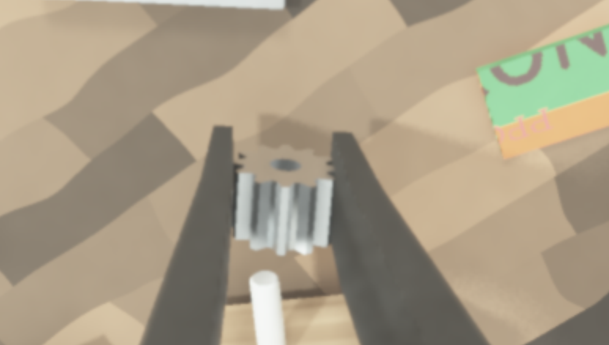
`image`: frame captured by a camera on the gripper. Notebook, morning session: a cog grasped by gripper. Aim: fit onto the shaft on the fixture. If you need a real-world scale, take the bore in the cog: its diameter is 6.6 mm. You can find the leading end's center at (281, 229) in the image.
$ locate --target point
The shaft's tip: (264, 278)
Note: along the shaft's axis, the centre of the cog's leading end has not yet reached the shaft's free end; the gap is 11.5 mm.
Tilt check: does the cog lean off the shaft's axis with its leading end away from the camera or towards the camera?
Towards

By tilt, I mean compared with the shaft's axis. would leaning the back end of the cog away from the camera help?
no

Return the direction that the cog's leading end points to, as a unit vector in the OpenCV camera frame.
[-0.04, 0.97, 0.23]

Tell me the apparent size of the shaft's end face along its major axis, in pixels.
24

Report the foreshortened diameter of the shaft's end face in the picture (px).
15

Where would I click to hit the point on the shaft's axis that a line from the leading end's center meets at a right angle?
(258, 233)

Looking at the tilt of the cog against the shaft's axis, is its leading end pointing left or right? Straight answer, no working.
Left

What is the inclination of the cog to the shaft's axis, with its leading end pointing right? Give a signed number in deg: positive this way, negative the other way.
-9

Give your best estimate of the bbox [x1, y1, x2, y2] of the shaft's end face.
[252, 270, 276, 286]

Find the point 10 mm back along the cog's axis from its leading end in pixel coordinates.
(284, 185)

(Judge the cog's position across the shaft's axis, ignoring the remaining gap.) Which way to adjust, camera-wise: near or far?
Near.

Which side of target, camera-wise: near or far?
Far.

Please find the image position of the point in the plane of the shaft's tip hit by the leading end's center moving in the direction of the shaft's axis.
(285, 273)

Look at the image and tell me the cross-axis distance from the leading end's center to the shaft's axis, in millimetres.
5
